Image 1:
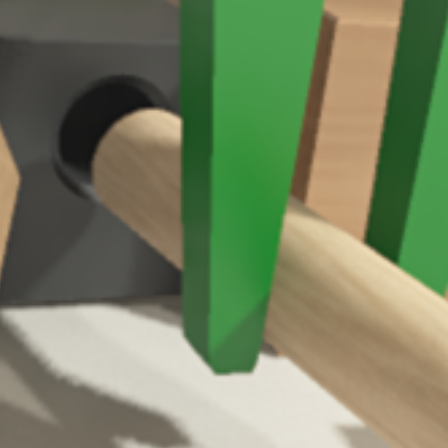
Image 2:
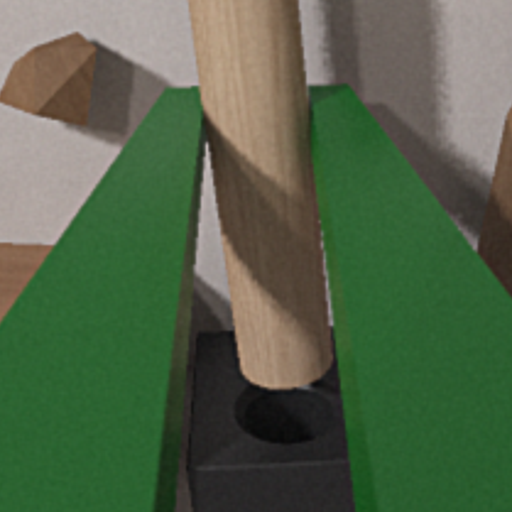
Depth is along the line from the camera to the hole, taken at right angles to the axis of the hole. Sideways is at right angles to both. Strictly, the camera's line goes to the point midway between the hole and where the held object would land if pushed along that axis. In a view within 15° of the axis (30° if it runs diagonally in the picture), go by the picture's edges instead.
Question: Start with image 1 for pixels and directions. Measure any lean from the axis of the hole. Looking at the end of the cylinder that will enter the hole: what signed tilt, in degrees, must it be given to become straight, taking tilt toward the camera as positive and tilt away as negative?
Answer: -3°
